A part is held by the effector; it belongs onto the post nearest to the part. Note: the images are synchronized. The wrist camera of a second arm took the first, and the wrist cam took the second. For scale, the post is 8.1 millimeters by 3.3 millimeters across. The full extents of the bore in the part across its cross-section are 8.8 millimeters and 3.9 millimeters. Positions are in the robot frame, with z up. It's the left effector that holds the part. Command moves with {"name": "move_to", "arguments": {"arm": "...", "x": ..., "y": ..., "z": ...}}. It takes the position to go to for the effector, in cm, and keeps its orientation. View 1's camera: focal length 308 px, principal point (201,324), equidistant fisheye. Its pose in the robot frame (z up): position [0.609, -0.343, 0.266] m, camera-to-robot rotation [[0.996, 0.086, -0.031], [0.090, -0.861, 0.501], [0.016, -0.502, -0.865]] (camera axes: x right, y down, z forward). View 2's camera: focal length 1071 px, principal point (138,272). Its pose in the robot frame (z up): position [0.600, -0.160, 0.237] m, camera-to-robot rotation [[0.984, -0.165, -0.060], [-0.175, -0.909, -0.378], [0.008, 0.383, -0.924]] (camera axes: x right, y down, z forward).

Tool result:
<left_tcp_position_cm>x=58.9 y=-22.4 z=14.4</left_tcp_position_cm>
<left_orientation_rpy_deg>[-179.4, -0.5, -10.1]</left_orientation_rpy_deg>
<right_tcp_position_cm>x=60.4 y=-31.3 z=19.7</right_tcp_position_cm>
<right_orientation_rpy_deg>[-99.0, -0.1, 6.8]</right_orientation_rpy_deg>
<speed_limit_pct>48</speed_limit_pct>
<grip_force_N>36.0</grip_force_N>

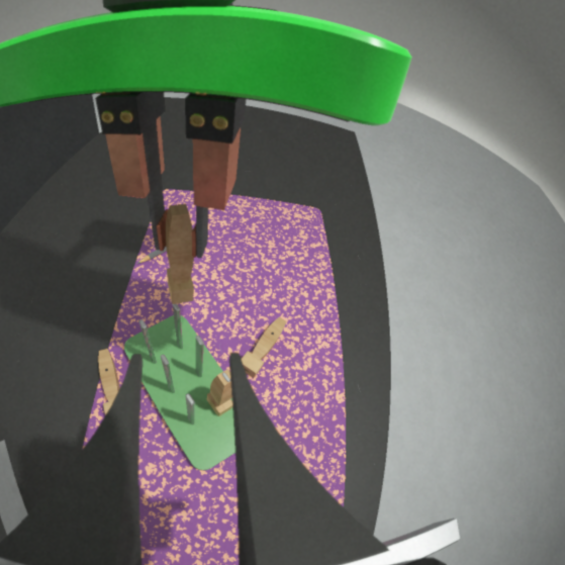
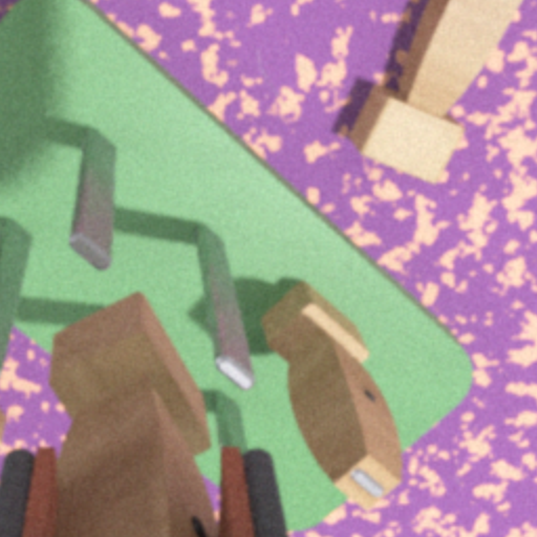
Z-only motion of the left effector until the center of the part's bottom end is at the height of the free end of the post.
{"name": "move_to", "arguments": {"arm": "left", "x": 58.9, "y": -22.4, "z": 11.6}}
